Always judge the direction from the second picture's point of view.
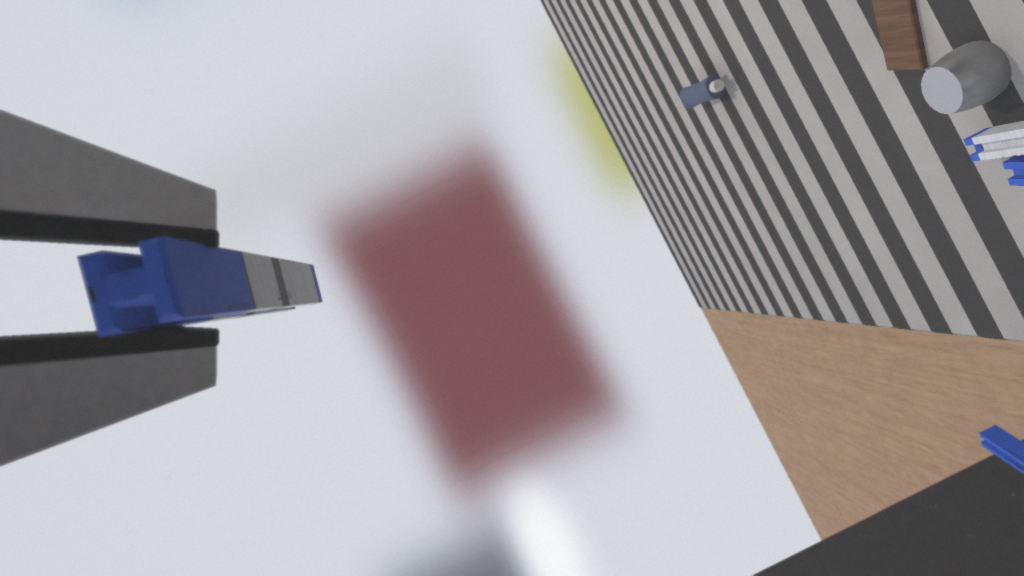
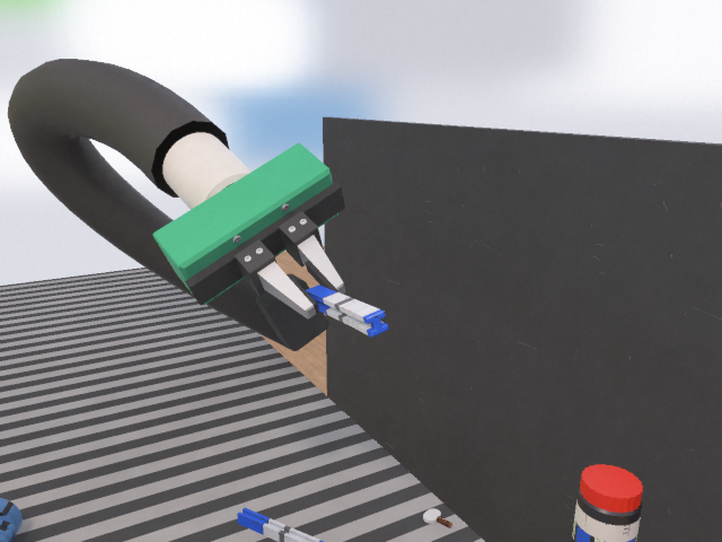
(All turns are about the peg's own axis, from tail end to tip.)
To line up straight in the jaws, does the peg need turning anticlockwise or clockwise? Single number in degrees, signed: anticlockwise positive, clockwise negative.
14
